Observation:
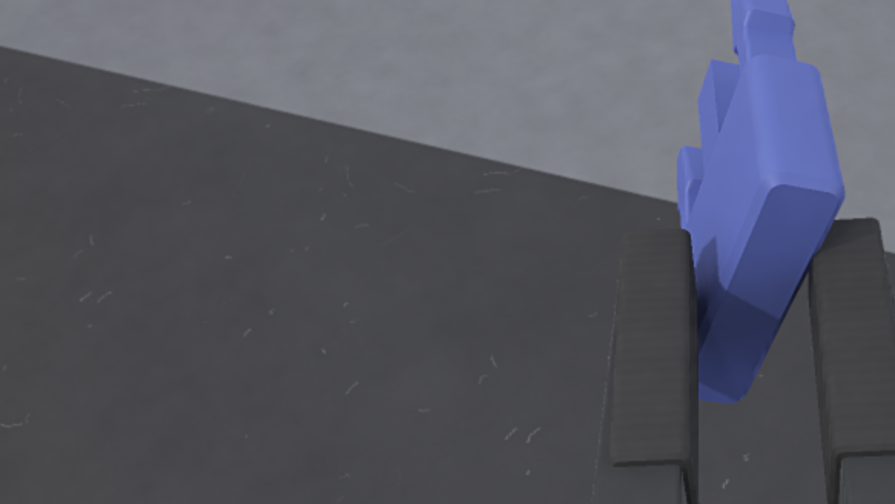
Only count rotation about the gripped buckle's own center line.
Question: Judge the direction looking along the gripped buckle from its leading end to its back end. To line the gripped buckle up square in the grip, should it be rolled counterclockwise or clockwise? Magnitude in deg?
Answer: Clockwise, 19.9°
